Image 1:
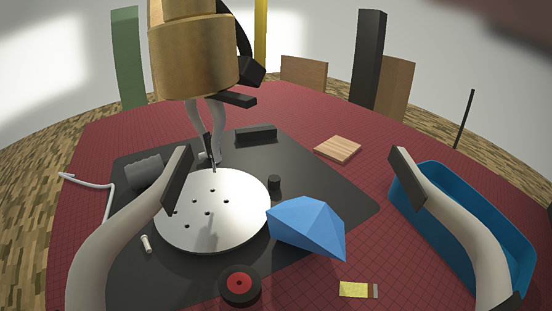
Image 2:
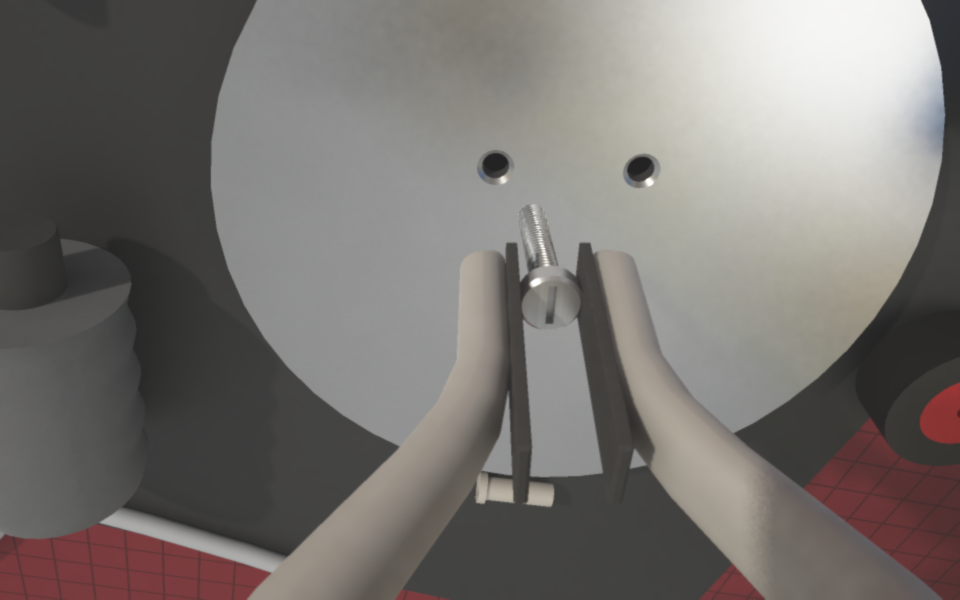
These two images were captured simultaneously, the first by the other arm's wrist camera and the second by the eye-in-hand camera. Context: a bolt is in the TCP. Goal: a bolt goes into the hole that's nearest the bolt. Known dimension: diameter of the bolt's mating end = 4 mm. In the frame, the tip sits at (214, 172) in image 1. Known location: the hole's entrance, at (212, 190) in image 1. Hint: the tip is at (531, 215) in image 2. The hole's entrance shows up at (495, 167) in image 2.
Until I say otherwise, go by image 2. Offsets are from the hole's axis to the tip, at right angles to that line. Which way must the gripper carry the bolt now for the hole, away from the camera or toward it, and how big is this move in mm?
Away from the camera, 3.6 mm.
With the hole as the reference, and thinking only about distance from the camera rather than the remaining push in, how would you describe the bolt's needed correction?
Further from the camera
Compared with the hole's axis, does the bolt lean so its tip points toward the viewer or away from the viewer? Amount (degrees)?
Away, 1°
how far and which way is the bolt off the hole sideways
5.0 mm right
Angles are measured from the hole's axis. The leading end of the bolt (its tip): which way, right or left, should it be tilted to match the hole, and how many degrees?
Right, 2°
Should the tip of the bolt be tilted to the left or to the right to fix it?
The tip should be tilted to the right.
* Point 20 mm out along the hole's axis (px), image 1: (210, 176)
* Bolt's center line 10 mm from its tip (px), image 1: (213, 164)
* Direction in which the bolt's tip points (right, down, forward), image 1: [-0.07, 0.84, 0.54]
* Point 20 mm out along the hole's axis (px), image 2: (498, 219)
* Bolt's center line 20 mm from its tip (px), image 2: (547, 288)
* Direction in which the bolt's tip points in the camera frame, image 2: [-0.03, -0.54, 0.84]
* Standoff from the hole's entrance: 26.7 mm
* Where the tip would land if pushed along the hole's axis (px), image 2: (522, 145)
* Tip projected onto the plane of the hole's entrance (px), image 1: (217, 190)
